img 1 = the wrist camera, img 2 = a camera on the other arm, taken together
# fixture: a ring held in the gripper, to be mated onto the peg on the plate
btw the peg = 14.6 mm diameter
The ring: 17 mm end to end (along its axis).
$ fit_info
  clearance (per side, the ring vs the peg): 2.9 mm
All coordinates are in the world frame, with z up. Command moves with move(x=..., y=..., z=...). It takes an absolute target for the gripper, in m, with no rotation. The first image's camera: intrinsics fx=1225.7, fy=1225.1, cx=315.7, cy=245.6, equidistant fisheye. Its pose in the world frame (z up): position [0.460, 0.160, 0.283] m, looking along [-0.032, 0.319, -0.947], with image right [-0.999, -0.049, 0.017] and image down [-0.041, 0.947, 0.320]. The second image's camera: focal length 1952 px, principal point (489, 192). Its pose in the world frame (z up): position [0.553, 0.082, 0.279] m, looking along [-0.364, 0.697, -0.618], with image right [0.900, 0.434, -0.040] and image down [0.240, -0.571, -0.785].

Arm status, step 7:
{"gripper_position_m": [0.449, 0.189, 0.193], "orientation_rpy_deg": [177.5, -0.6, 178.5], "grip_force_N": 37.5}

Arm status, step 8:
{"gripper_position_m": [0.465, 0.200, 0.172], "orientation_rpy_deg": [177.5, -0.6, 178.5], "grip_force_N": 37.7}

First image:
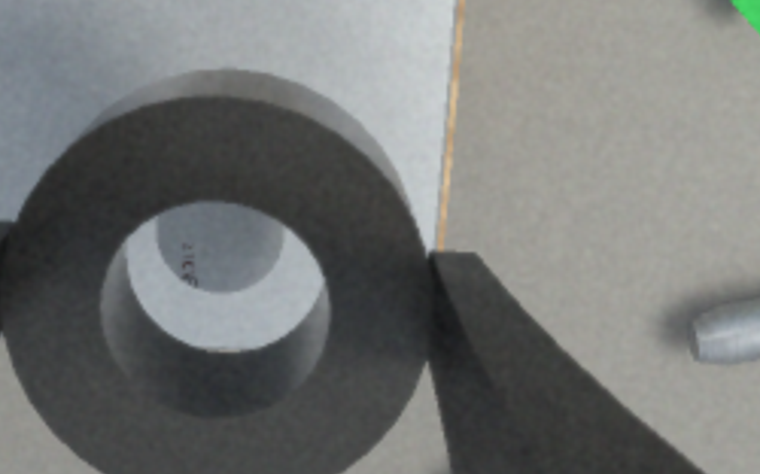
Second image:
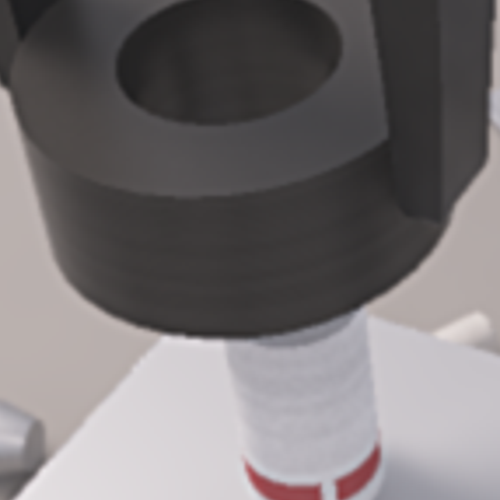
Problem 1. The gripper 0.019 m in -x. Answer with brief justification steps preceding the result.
Now at [0.465, 0.200, 0.172]
Move by [-0.019, 0.000, 0.000]
x: 0.465 - 0.019 = 0.446
y: 0.200 + 0.000 = 0.200
z: 0.172 + 0.000 = 0.172
Answer: move(x=0.446, y=0.200, z=0.172)
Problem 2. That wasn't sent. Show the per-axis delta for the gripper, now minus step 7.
[0.016, 0.011, -0.021]
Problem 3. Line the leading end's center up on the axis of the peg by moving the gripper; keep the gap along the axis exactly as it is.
move(x=0.466, y=0.202, z=0.172)
